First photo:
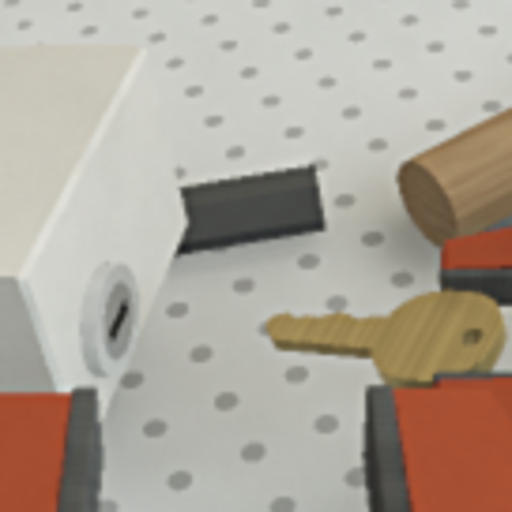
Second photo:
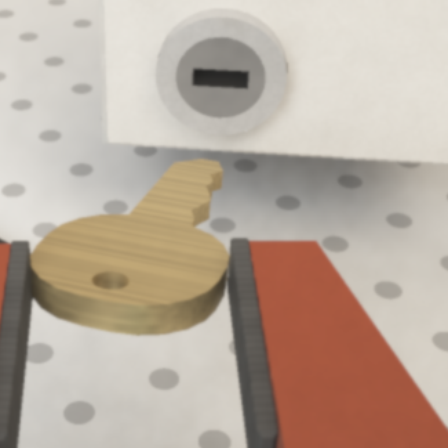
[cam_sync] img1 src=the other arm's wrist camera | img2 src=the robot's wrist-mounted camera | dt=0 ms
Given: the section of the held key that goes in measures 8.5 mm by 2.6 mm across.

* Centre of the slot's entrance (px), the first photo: [118, 321]
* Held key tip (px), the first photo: [270, 326]
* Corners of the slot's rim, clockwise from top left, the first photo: [124, 297], [127, 310], [112, 344], [108, 332]
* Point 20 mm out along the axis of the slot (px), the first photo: [223, 329]
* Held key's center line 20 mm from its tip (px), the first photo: [370, 335]
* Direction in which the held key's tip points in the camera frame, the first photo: [-0.82, -0.12, 0.56]
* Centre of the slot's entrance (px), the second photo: [220, 78]
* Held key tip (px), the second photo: [209, 169]
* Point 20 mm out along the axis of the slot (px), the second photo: [211, 144]
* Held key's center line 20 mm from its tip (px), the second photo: [165, 225]
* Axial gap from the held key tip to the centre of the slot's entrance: 29 mm
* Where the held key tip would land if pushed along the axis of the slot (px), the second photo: [221, 70]
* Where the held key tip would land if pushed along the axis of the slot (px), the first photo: [117, 314]
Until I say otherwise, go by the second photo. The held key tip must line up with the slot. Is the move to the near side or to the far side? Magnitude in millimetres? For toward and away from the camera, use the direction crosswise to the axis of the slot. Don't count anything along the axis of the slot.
Far side, 1 mm
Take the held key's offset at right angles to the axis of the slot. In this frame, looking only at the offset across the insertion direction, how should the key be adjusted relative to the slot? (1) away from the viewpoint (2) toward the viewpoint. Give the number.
1
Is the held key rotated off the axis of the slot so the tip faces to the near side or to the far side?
Far side
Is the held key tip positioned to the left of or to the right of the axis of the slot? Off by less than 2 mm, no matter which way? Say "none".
none
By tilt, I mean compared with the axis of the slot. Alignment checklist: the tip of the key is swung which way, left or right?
right
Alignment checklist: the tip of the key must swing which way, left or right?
left
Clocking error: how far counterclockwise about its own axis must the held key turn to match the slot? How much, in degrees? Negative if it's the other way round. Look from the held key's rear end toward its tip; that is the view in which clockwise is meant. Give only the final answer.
0.0
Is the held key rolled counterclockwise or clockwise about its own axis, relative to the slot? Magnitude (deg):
0.0°
